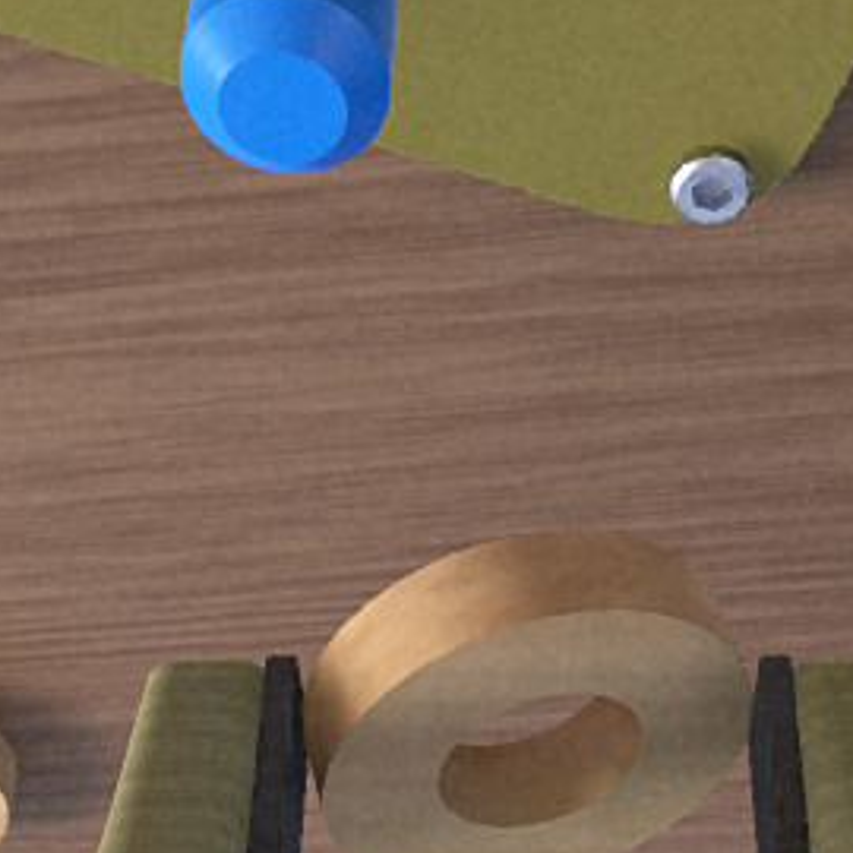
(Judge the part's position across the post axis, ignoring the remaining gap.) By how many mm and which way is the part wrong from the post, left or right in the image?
13 mm right

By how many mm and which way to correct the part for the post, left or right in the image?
13 mm left

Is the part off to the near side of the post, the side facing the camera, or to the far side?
far

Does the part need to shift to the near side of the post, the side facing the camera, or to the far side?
near

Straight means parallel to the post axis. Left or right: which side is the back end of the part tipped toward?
Right

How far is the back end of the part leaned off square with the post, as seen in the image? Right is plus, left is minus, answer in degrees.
16°

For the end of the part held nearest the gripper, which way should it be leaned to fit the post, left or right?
left
